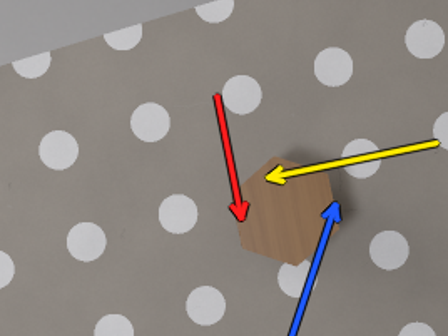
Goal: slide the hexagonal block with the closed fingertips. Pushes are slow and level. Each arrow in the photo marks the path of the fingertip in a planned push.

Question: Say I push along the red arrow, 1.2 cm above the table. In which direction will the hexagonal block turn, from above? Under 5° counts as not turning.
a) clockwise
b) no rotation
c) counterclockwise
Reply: c
